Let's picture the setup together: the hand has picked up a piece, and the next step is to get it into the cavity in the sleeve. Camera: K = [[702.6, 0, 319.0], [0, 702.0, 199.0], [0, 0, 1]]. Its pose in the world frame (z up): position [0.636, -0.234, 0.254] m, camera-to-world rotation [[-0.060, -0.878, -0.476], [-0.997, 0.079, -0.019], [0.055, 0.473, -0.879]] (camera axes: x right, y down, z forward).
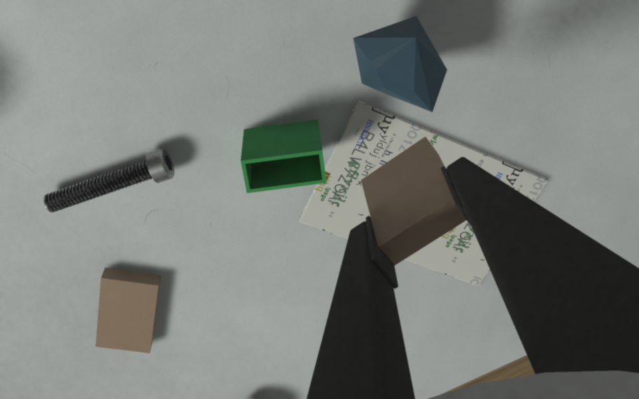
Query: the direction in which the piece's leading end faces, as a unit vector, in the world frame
[0.03, 0.02, -1.00]

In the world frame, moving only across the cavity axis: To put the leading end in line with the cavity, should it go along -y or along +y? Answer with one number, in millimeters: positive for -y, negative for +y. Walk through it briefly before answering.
Move right ≈ -37.7 mm, along [0.11, -0.99, 0.00]
Move farther from the camera ≈ 10.5 mm, along [-0.99, -0.11, 0.00]
y: -37.7 × -0.99 + 10.5 × -0.11 = 36.2 mm
Answer: -36.2

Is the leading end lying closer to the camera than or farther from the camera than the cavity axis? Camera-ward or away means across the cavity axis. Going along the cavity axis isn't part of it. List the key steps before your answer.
Leading end at [399, 166], cavity at [284, 171]
Gap along the axis ≈ 32.7 mm
Pushed straight in, it lands at [384, 126]
Its miss has a component of 27.3 px closer to the camera
Scale that way ≈ 2.59 px/mm
Offset = 27.3 / 2.59 = 10.5 mm
Answer: Closer

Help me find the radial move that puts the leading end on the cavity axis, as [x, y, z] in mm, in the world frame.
[-14.6, 36.3, 0.0]

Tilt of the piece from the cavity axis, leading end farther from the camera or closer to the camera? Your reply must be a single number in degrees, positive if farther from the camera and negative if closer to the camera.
-2

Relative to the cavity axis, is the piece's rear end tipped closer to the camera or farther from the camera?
Farther

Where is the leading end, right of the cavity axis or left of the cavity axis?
Right

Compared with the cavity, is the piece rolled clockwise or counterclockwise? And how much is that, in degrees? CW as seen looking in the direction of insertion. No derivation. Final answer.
Counterclockwise, 30°

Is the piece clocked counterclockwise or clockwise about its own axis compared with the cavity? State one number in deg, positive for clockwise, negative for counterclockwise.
-30

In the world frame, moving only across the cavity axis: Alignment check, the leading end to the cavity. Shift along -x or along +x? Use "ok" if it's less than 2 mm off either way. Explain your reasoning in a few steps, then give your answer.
Move right ≈ -37.7 mm, along [0.11, -0.99, 0.00]
Move farther from the camera ≈ 10.5 mm, along [-0.99, -0.11, 0.00]
x: -37.7 × 0.11 + 10.5 × -0.99 = -14.5 mm
Answer: -x

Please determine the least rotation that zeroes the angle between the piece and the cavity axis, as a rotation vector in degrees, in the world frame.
[-1, 2, 0]
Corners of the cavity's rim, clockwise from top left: [245, 163], [319, 154], [322, 179], [249, 189]
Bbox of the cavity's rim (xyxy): [245, 154, 322, 189]
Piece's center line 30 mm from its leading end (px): [418, 218]
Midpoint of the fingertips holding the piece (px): [414, 205]
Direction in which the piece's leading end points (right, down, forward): [-0.07, -0.50, 0.86]
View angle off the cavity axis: 26°
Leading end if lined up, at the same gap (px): [285, 217]
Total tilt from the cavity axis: 2°
